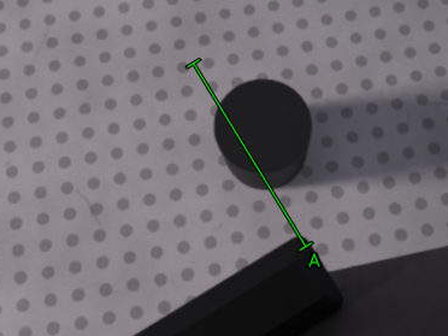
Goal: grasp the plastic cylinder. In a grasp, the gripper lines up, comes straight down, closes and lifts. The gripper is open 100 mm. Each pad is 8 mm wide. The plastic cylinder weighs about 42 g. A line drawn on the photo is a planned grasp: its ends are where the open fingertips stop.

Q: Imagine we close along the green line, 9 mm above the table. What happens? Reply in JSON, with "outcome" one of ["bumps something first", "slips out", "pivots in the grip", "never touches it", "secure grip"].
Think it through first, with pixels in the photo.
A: Open fingertips: (193, 63) and (305, 246)
Way in: clear.
The fingers overlap it by 30 mm from their tips.
Width at the pads: 37 mm
Once gripped, the pads press on it about 15° from head-on.
Weight: about 42 g
Center of mass: (264, 138), 9 mm horizontally from the middle of where it's gripped
The pads can hold that.
Answer: {"outcome": "secure grip"}
